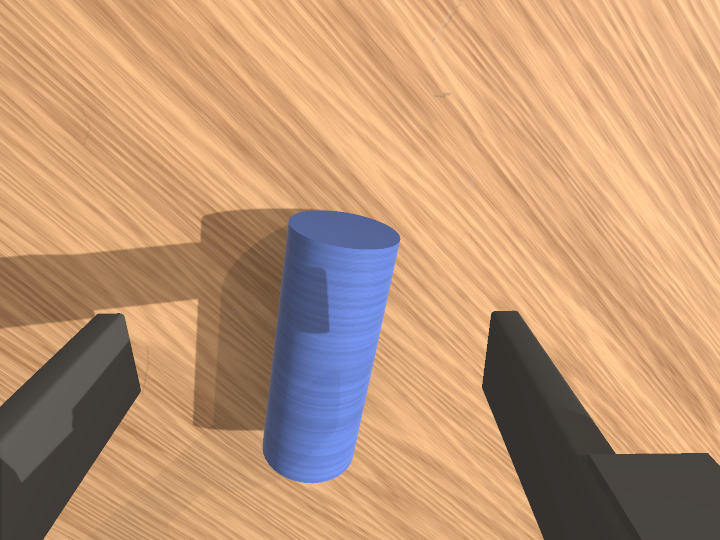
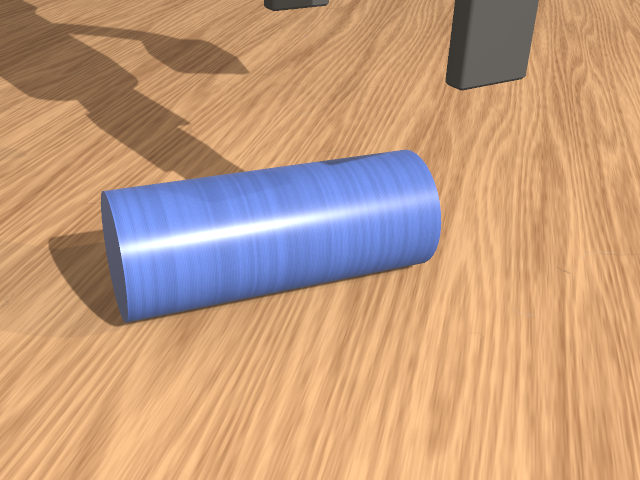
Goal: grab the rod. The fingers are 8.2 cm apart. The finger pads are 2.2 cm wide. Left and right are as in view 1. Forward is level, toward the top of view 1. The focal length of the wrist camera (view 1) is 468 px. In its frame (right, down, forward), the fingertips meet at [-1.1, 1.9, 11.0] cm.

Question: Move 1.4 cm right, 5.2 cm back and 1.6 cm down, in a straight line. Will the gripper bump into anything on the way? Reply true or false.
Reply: false

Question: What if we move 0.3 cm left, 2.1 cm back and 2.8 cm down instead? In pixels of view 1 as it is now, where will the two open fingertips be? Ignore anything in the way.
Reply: [177, 359] and [445, 357]

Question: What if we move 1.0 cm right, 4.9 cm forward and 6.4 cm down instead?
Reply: [222, 110] and [480, 110]

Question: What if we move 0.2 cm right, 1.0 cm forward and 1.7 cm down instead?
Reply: [161, 282] and [477, 280]

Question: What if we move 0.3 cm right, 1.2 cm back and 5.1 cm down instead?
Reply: [214, 299] and [452, 297]

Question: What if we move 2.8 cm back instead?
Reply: [155, 444] and [474, 441]

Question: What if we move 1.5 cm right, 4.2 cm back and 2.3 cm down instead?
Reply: [238, 427] and [498, 424]

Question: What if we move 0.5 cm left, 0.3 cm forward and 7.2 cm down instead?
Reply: [202, 239] and [422, 238]

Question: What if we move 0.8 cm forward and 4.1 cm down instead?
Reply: [187, 256] and [453, 255]
